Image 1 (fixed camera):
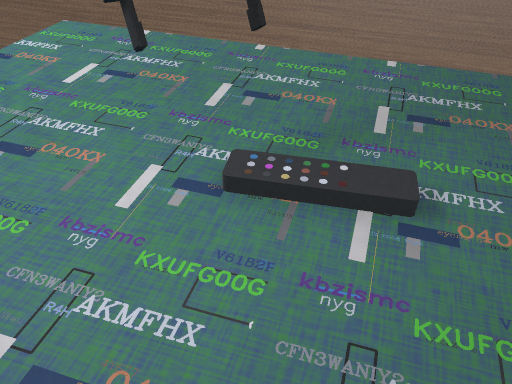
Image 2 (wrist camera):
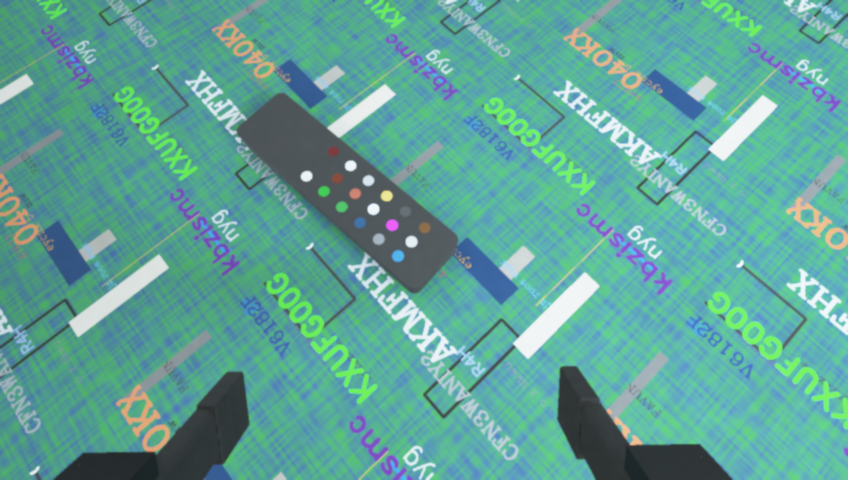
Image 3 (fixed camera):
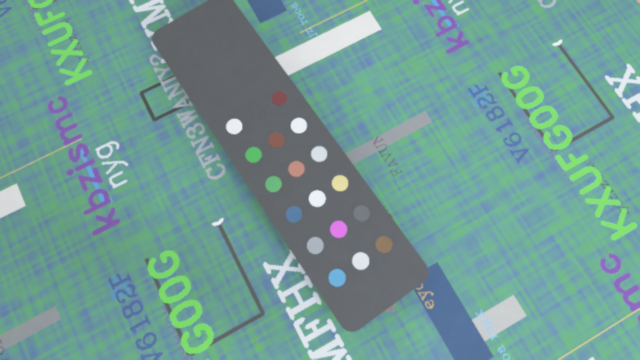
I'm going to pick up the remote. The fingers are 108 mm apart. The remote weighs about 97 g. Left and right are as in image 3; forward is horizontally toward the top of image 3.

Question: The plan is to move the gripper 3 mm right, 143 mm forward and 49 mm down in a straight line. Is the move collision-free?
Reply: Yes.
